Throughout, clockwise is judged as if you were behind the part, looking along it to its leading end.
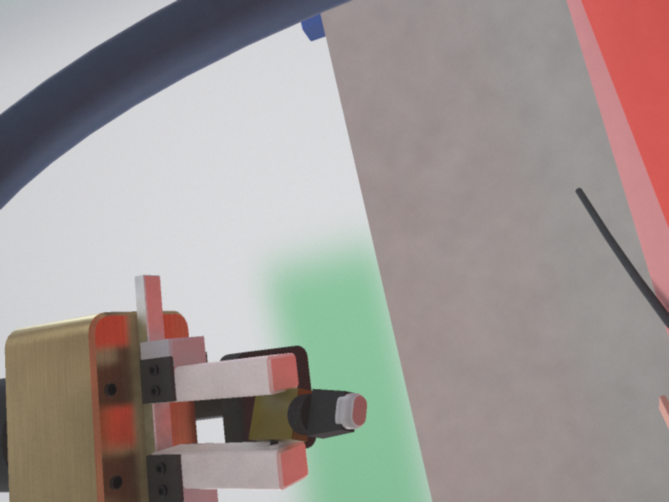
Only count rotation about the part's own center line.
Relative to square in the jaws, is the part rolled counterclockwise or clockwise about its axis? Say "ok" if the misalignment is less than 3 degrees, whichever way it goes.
Counterclockwise
